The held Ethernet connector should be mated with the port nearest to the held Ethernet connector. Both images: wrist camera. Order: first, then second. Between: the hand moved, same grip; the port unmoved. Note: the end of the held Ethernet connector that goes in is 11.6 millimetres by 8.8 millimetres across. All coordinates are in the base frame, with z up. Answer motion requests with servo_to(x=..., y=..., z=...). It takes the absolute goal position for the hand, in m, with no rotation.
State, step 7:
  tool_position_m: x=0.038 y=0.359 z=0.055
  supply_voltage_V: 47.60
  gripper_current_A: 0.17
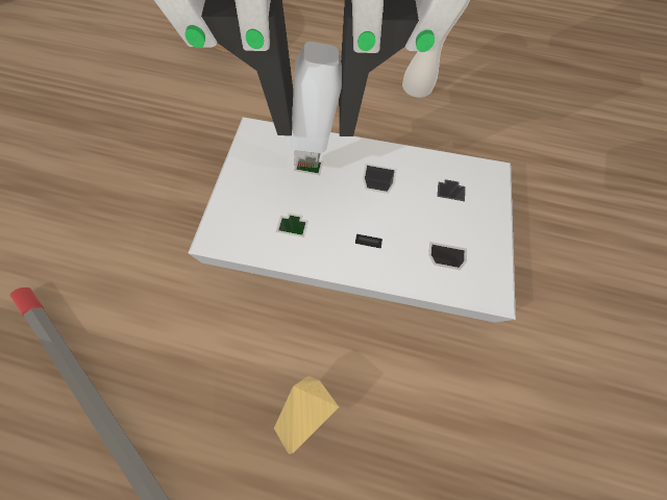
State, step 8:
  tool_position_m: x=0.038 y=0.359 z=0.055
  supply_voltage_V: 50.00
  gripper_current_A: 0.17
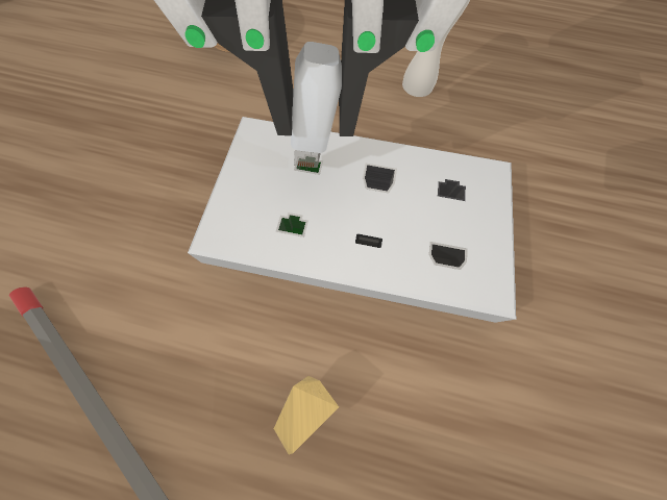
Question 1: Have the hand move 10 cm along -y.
servo_to(x=0.038, y=0.259, z=0.055)
